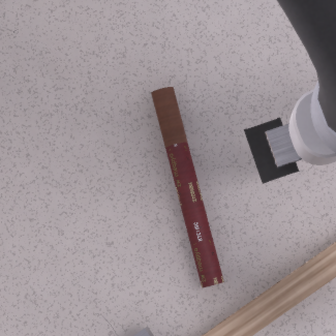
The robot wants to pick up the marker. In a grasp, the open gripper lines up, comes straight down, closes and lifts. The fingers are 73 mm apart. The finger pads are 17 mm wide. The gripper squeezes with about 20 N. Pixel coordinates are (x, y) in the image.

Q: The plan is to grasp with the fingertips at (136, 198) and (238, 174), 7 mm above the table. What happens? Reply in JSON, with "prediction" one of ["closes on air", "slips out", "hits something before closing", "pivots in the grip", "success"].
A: {"prediction": "success"}
